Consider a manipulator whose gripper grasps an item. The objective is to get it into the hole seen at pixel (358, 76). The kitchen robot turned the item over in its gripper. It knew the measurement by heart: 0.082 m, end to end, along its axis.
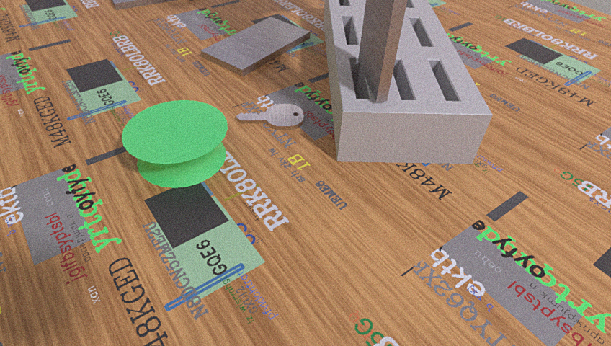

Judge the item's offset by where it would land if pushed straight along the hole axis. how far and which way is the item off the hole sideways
7.4 mm right
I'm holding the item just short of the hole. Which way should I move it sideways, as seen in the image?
Left.
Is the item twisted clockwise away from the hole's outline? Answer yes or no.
No
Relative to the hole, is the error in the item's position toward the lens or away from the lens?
Toward the lens
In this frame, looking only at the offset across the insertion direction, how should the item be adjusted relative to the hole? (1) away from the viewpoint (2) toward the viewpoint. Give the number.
1
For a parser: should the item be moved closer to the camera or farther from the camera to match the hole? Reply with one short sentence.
It should be moved farther from the camera.
